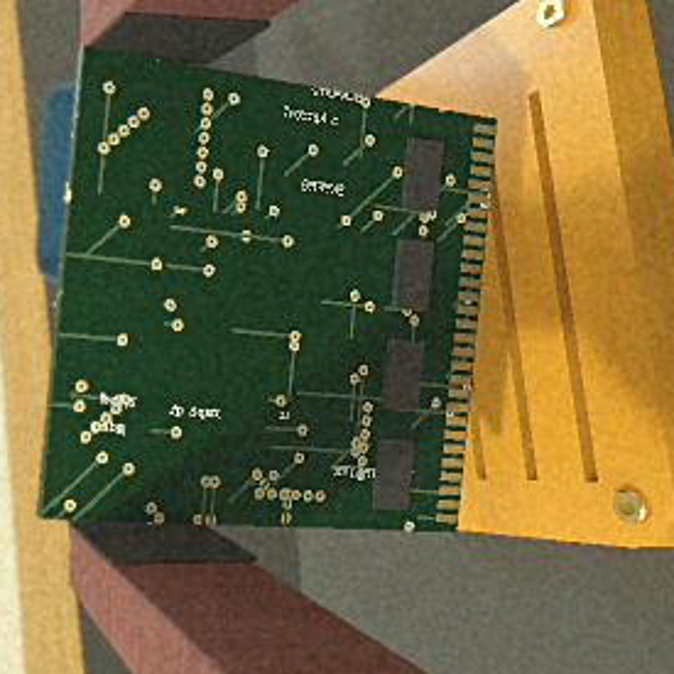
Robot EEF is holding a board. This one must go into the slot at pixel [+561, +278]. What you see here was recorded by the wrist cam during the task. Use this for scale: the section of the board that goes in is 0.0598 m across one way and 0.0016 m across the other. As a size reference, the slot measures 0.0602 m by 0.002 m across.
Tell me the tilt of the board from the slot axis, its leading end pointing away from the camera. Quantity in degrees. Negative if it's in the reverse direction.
+5
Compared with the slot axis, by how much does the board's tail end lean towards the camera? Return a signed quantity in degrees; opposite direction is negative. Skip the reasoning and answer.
+5
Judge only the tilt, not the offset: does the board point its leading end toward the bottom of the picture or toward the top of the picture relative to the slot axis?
Down
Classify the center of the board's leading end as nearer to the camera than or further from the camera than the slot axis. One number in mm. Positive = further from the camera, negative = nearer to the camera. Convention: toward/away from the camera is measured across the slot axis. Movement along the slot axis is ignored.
-3.1
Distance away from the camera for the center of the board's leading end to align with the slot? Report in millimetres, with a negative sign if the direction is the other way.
+3.1
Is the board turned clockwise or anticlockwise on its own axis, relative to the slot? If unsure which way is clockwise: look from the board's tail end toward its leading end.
Clockwise
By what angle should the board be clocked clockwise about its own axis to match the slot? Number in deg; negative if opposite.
-12
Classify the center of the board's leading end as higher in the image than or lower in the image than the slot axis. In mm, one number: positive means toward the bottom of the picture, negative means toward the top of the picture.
+7.2
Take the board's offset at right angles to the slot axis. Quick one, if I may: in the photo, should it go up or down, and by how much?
Up, 7.2 mm
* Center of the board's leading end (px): [473, 325]
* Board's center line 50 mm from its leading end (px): [161, 293]
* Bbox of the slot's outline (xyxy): [528, 93, 597, 478]
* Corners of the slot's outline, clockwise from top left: [528, 98], [539, 93], [597, 478], [584, 478]
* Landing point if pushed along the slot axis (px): [577, 327]
